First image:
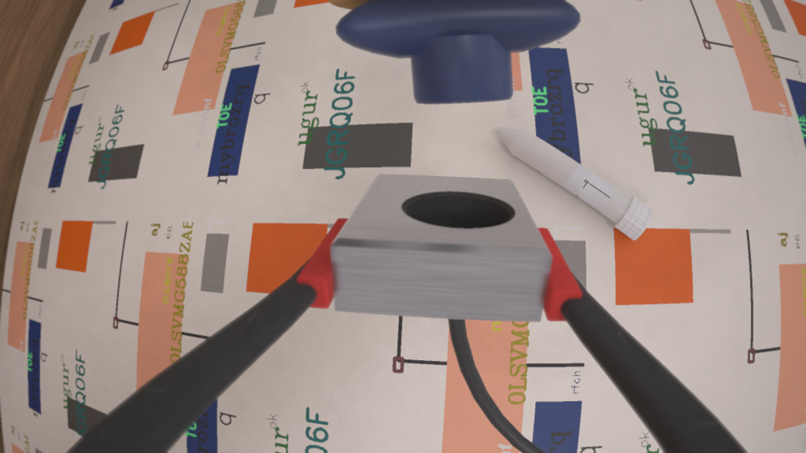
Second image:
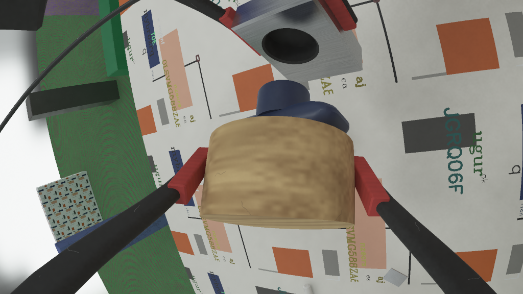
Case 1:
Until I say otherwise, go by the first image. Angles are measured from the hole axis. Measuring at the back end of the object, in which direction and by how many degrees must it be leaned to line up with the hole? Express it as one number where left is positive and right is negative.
-5.5°

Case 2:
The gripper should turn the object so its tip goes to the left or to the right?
So the tip goes to the left.
